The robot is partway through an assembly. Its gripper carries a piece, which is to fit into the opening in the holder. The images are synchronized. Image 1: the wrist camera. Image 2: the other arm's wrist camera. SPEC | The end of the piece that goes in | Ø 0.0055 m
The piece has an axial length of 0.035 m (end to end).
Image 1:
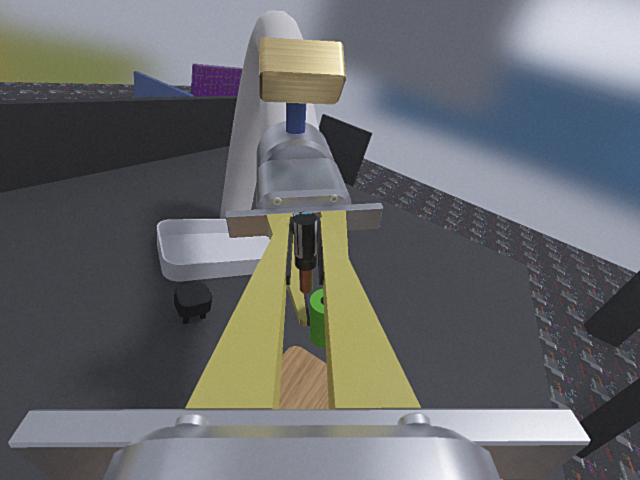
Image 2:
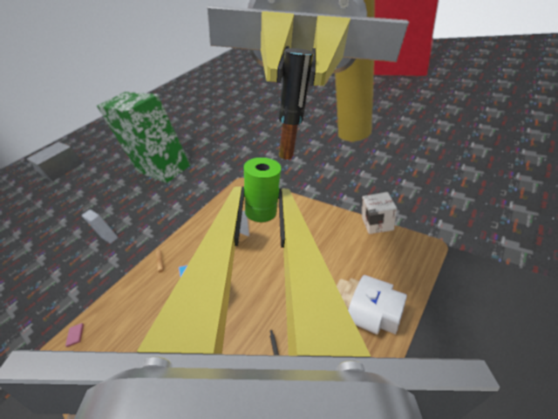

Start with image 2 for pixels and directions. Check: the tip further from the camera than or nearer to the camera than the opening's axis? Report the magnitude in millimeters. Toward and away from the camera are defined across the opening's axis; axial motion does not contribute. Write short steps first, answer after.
Image 2: tip at (286, 156), opening at (262, 167)
Image 1: tip at (306, 289), opening at (327, 300)
Let g be the gap along the axis, d the offset away from image 2's camera, and s the offset to the right in image 2
s ≈ 8.8 mm
In image 2 it looks 4.4 mm out along the axis: 0.85 g + 0.52 d - 0.02 s = 4.4
In image 1 it looks 4.0 mm out along the axis: 0.68 g - 0.72 d - 0.13 s = 4.0
Solving: g = 6.2 mm, d = -1.3 mm
=> Nearer, 1.3 mm
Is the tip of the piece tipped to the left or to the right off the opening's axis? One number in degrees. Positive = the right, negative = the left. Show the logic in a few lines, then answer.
Tip at (286, 156)
30 mm back along its center line: (297, 68)
If it were straight, that would be at (294, 69)
The difference has a component of 2.3 px to the right
At about 3.26 px/mm, that's 2.3 / 3.26 = 0.7 mm
Its back end leans asin(0.7 / 30) = 1° that way, so its tip points to the left
=> -1
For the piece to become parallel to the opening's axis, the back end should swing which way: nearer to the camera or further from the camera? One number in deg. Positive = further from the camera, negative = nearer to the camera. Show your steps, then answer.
If it were straight, the piece would be seen about 61° from end-on
It's seen about 62° from end-on
Its back end leans 62 - 61 = 1° further from the camera, so its tip points nearer to the camera
=> -1
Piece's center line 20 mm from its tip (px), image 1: (305, 251)
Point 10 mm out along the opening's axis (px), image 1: (328, 283)
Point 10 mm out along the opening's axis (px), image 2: (263, 143)
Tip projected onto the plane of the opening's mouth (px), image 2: (284, 170)
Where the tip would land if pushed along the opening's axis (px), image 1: (306, 299)
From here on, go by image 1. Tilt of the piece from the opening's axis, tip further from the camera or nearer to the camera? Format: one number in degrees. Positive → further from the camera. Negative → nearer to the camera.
+1
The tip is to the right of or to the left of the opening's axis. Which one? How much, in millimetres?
Left, 8.9 mm
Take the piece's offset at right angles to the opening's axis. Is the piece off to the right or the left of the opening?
It's off to the left.
